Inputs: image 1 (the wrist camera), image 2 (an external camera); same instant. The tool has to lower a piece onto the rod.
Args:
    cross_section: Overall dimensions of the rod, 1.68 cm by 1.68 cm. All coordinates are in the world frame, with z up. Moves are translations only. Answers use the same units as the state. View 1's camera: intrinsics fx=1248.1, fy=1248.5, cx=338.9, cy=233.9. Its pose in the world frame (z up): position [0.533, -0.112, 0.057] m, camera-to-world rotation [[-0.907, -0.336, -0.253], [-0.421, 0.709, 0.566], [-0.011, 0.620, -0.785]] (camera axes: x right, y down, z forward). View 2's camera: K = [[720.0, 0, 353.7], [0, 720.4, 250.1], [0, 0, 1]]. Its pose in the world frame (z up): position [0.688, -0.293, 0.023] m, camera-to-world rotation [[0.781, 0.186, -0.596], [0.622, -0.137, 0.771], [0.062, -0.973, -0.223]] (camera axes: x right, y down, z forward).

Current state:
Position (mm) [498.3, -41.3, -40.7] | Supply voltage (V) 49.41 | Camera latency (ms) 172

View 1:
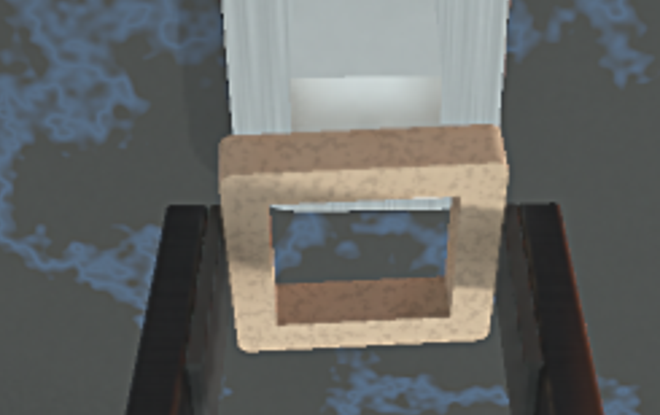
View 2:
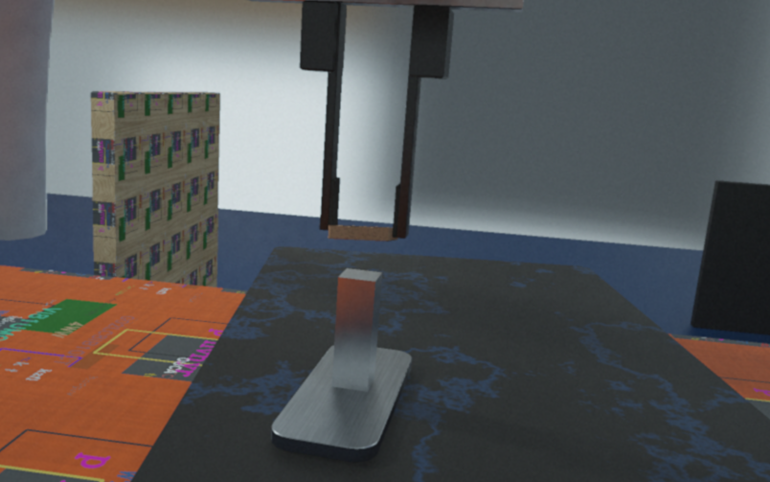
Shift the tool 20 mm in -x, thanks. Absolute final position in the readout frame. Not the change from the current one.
[478.3, -41.3, -40.7]
